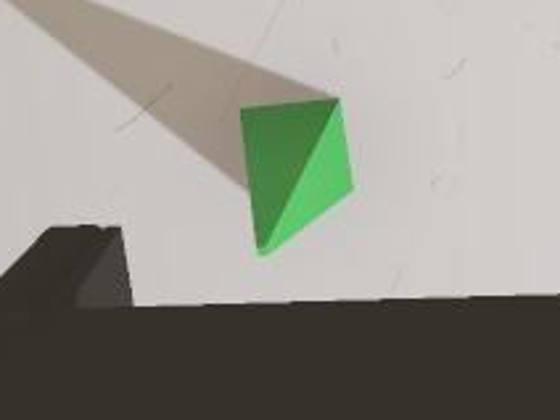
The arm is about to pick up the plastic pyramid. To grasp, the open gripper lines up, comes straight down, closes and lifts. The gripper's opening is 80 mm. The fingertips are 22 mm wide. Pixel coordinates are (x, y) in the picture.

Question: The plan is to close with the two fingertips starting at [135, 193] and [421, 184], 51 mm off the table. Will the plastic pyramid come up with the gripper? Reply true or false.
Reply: true
